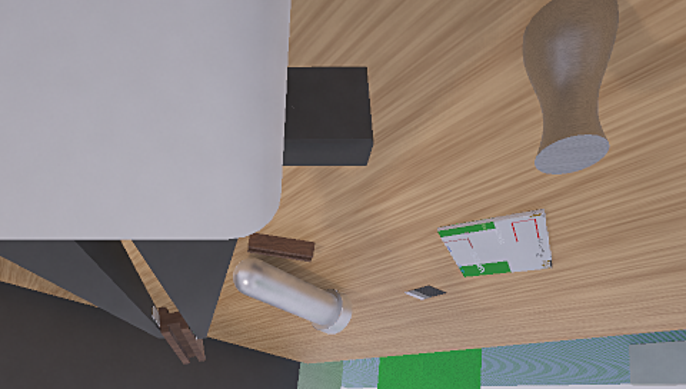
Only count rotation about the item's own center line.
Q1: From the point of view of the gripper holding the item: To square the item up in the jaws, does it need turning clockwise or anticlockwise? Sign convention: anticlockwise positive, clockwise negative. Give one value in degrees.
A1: -11
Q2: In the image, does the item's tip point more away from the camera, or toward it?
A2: Away
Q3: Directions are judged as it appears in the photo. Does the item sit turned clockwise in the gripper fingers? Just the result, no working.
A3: No
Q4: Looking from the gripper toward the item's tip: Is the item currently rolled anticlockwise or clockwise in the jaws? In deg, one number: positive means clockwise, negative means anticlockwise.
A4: -11
